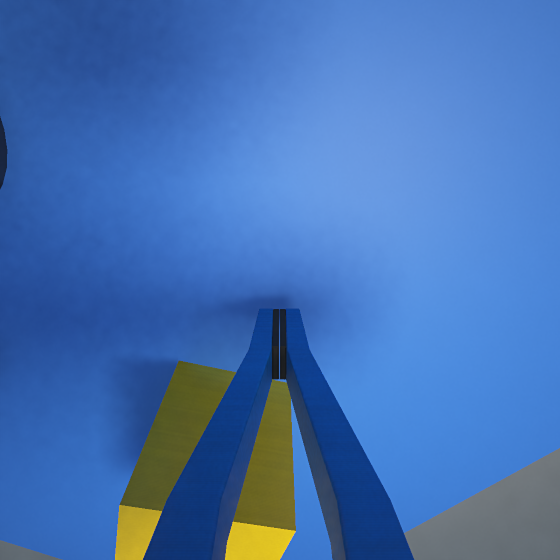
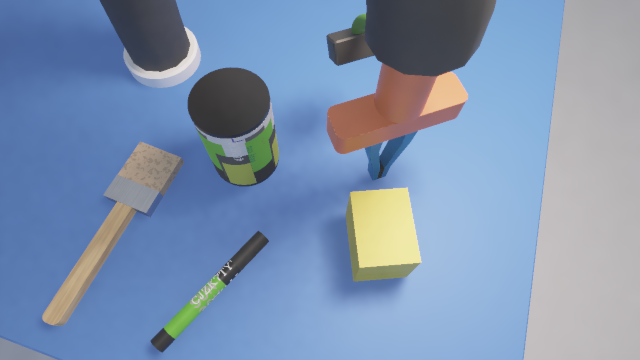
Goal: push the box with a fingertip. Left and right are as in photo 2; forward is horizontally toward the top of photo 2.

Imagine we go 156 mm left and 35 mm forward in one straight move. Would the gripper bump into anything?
Yes.
